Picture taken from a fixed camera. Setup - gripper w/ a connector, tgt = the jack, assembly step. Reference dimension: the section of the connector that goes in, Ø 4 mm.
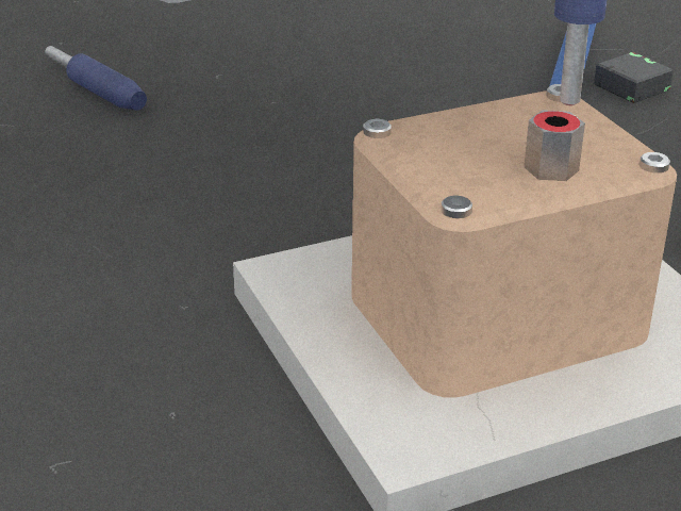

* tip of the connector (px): (569, 102)
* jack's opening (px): (556, 121)
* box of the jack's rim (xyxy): [544, 116, 568, 126]
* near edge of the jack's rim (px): (556, 126)
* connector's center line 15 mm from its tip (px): (577, 30)
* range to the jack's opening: 24.6 cm
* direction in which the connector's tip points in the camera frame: [0.00, 0.84, 0.54]
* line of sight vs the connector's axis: 65.2°
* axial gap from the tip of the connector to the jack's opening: 3.7 mm
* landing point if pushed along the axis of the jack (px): (567, 119)
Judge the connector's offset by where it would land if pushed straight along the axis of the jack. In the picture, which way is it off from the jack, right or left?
right
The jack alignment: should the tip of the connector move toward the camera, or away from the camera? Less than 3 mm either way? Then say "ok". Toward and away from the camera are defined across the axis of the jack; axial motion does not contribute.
ok
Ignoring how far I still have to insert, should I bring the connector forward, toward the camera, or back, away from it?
I should bring it forward.
